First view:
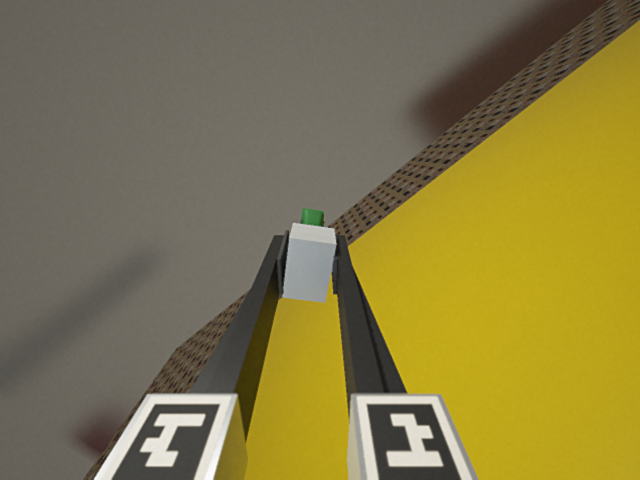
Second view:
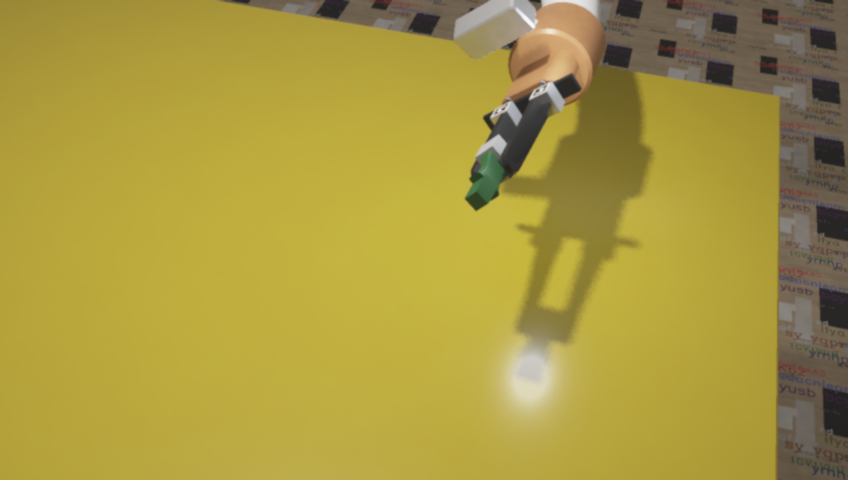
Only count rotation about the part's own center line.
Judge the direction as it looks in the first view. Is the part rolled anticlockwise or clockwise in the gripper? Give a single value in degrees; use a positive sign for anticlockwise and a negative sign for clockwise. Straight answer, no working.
-9
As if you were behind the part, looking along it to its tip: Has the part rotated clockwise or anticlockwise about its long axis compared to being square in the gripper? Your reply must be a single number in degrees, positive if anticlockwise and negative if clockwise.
-9
